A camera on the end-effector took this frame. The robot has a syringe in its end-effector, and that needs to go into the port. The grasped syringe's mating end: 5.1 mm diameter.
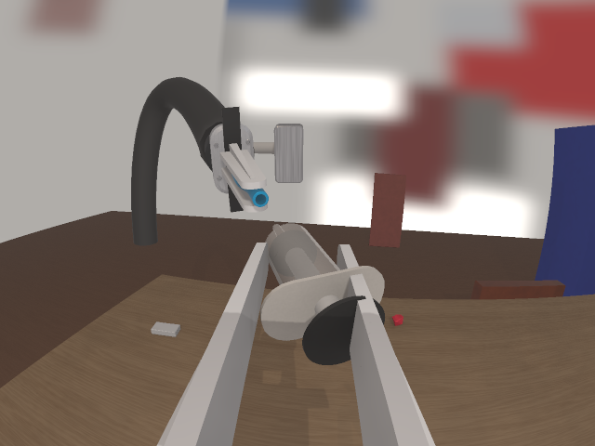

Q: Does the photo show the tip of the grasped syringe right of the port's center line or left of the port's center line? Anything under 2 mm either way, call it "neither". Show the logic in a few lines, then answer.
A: Tip at (276, 227), port at (260, 199)
Gap along the axis ≈ 22.3 mm
Pushed straight in, it lands at (267, 213)
Its miss has a component of 5.7 px right
Scale that way ≈ 1.65 px/mm
Offset = 5.7 / 1.65 = 3.5 mm
Answer: Right
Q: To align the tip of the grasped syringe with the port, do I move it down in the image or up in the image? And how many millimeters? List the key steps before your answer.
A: Tip at (276, 227), port at (260, 199)
Gap along the axis ≈ 22.3 mm
Pushed straight in, it lands at (267, 213)
Its miss has a component of 14.2 px down in the image
Scale that way ≈ 1.58 px/mm
Offset = 14.2 / 1.58 = 9.0 mm
Answer: Up, 9.0 mm
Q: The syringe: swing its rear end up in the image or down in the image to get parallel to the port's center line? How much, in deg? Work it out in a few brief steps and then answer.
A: Tip at (276, 227)
50 mm back along its center line: (308, 277)
If it were straight, that would be at (308, 277)
The difference has a component of 0.0 px up in the image
At about 2.12 px/mm, that's 0.0 / 2.12 = 0.0 mm
Its rear end leans asin(0.0 / 50) = 0° that way
Answer: 0°
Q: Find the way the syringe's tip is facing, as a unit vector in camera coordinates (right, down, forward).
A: [-0.31, -0.38, 0.87]
